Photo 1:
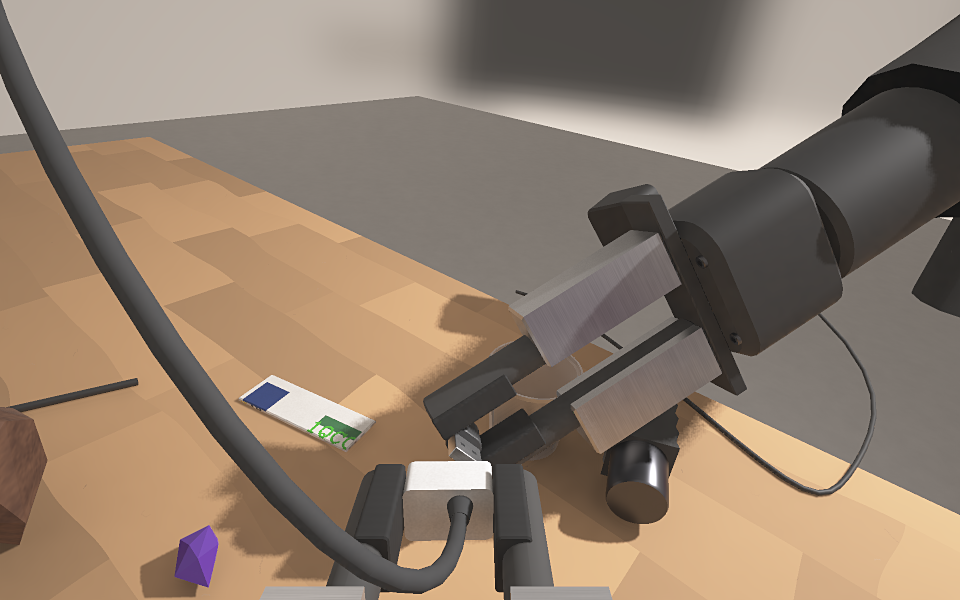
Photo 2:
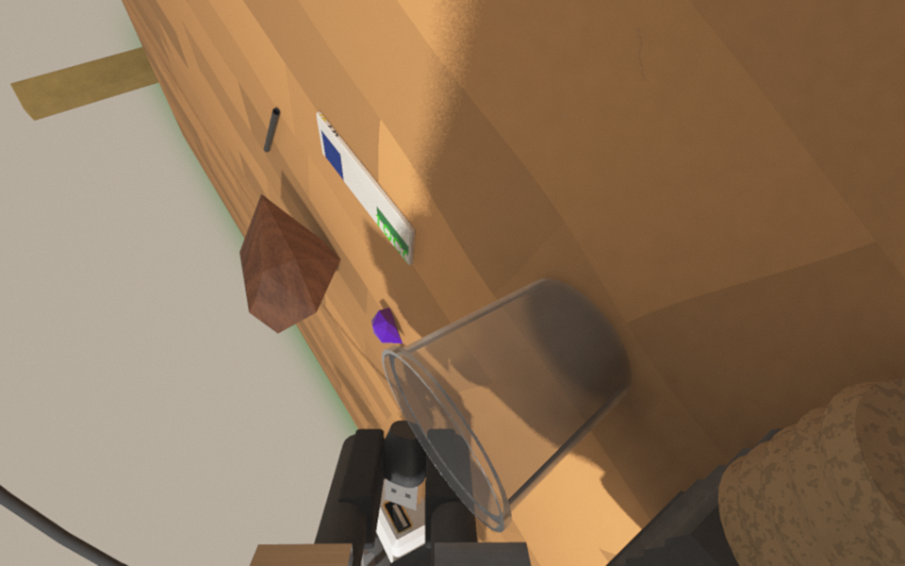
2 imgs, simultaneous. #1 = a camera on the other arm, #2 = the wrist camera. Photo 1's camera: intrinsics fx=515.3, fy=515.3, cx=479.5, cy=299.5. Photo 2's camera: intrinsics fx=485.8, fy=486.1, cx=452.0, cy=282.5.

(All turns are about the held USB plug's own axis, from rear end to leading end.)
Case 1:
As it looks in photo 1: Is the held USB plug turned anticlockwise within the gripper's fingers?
yes

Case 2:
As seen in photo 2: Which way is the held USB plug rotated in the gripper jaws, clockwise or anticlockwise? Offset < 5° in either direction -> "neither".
clockwise

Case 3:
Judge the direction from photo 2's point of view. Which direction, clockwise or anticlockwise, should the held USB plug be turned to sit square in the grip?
anticlockwise
